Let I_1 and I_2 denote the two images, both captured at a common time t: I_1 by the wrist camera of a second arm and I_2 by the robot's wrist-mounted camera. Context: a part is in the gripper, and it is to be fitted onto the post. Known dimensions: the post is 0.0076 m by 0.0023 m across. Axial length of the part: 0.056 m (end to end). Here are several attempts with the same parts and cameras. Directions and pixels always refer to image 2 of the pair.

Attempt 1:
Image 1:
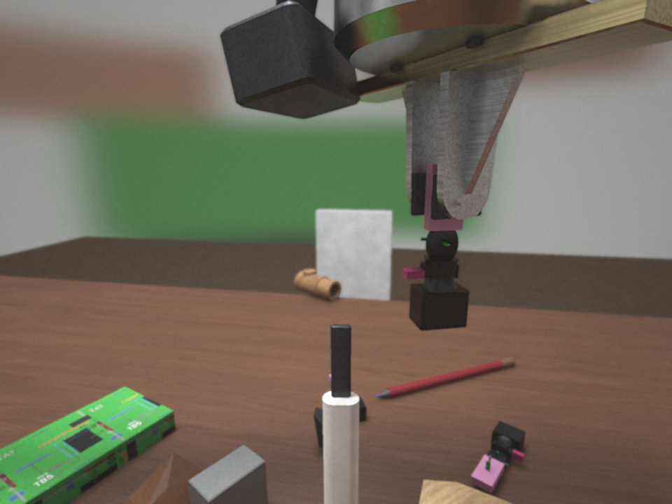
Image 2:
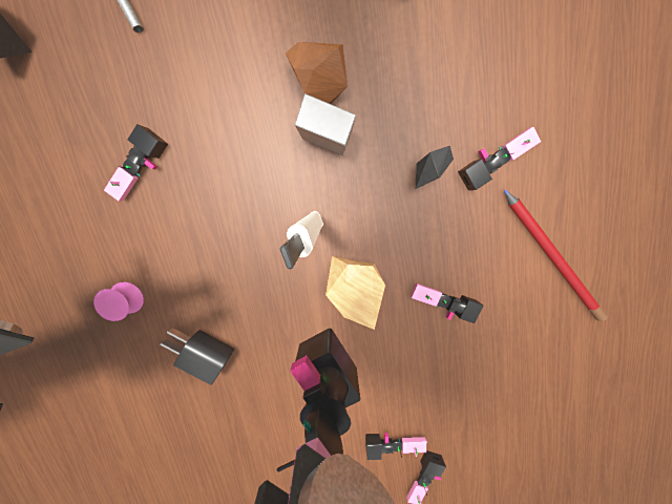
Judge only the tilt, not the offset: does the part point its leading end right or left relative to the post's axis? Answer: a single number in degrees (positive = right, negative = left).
0
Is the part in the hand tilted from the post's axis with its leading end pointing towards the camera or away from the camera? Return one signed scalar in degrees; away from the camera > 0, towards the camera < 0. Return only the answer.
0
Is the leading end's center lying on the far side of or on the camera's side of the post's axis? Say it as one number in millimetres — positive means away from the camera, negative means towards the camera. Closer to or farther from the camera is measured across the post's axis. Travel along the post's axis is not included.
28.9
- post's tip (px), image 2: (286, 257)

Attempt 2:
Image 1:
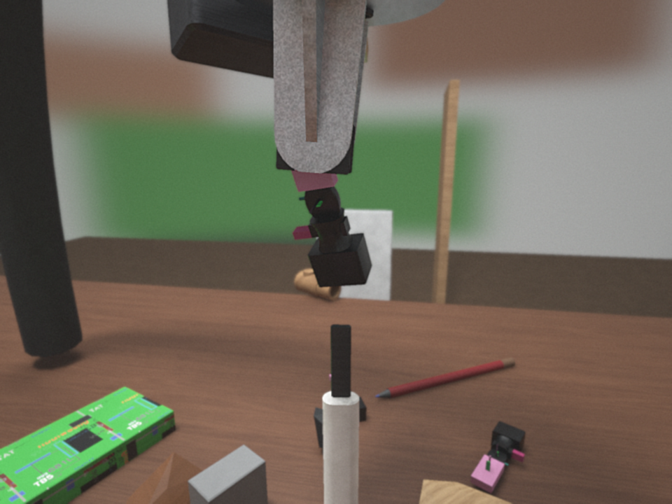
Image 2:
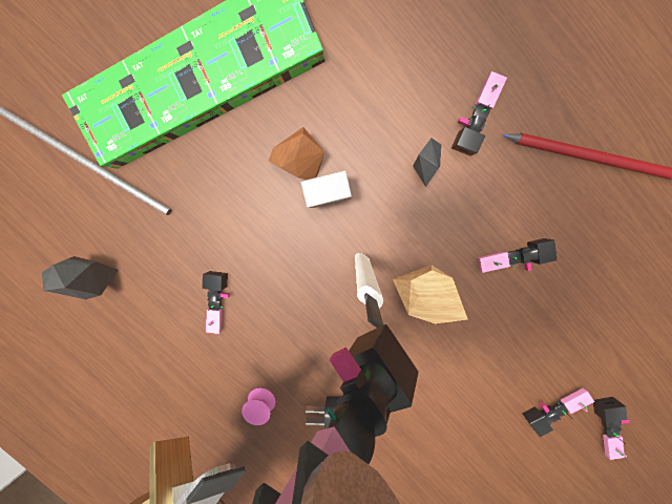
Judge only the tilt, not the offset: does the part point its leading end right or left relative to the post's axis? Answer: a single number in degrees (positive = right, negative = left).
22
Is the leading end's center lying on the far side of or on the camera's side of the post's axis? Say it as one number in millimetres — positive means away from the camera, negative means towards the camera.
1.3
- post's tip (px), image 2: (376, 324)

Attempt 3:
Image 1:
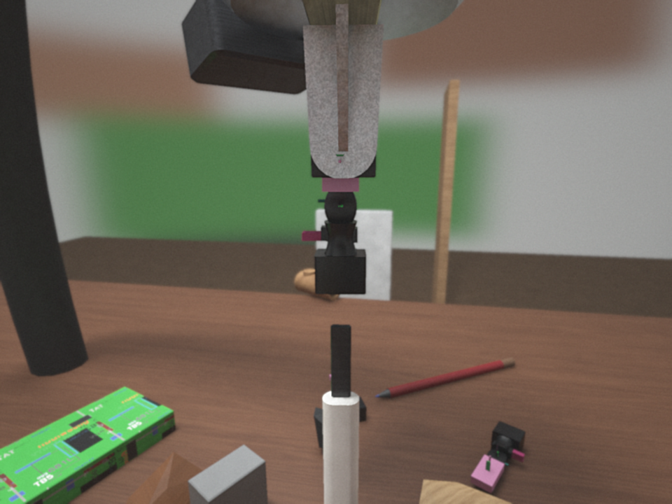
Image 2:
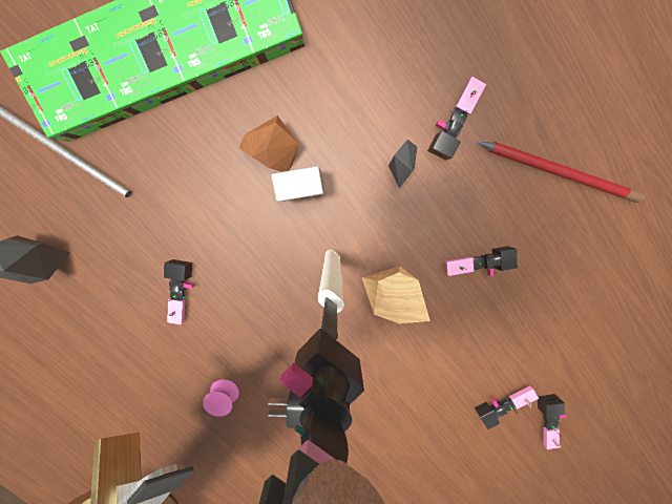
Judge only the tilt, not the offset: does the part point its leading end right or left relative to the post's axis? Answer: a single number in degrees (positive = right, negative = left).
0
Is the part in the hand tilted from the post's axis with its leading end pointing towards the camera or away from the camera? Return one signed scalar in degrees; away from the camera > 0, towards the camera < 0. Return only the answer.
0
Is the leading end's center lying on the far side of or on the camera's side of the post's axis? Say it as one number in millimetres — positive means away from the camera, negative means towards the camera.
0.0
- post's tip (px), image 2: (329, 333)

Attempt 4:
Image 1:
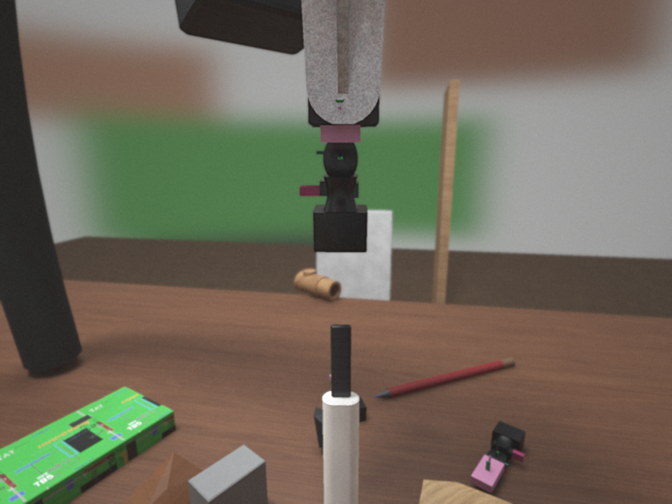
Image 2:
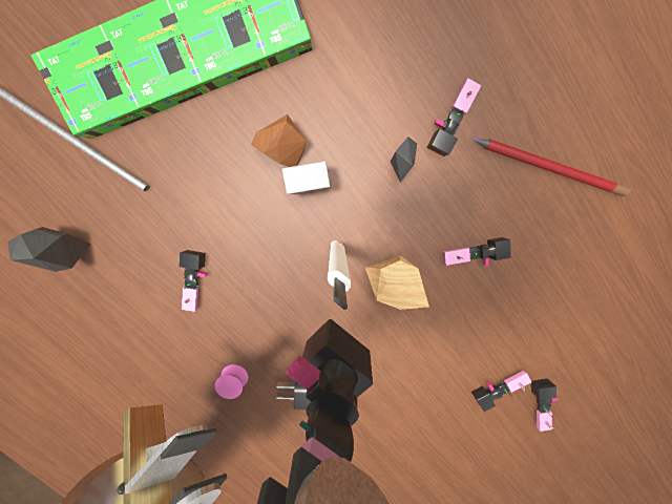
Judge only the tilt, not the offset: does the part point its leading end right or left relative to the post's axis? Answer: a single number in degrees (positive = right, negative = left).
4
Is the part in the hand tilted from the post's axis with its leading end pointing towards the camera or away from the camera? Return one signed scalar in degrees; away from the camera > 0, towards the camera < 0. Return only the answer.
-4
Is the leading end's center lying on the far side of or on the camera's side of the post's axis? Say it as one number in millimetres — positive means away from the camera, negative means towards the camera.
1.4
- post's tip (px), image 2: (340, 304)

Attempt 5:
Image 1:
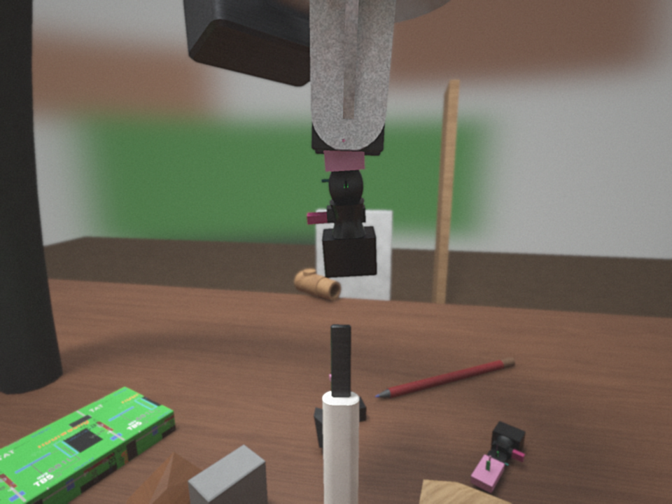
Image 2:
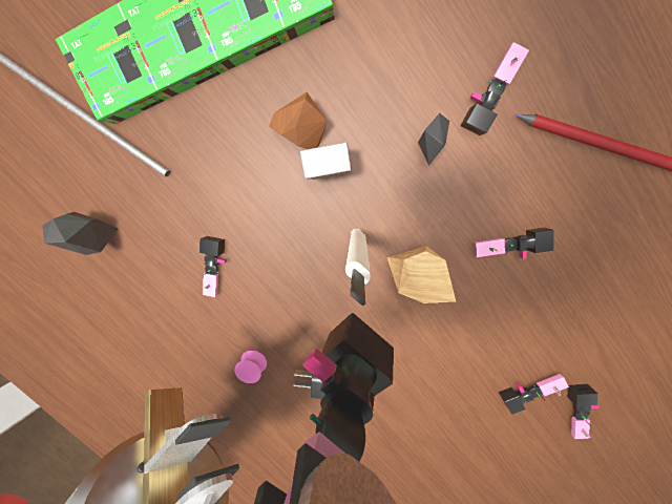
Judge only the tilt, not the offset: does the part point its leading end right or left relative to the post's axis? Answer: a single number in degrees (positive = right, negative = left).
8
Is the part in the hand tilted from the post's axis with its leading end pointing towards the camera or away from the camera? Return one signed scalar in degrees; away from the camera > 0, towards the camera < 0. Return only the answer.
-4
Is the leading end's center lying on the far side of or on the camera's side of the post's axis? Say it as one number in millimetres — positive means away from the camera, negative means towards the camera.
4.0
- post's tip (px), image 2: (357, 299)
